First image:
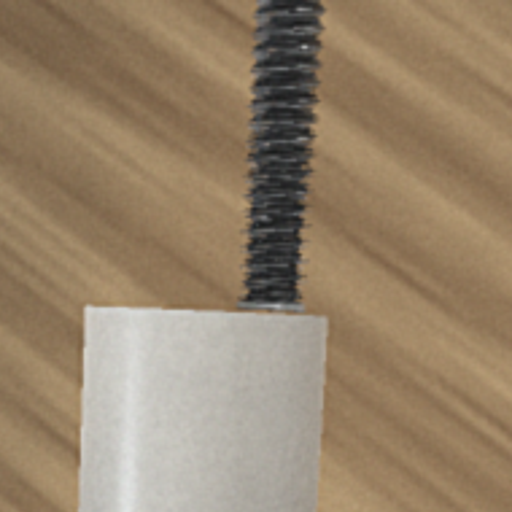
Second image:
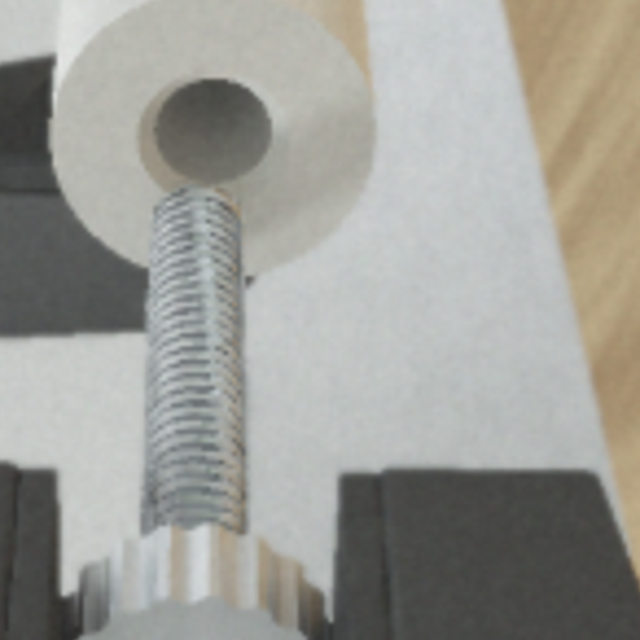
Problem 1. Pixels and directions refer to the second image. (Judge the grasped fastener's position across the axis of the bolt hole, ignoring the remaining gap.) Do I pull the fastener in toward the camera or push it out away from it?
Pull it in toward the camera, 5 mm.
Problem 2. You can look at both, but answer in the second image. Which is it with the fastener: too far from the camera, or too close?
Too far from the camera, 5 mm.
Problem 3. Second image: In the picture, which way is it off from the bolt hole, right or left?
left
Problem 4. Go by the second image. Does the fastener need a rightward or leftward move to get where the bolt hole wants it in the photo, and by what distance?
Rightward, 1 mm
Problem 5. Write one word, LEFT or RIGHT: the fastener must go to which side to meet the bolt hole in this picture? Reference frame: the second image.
RIGHT
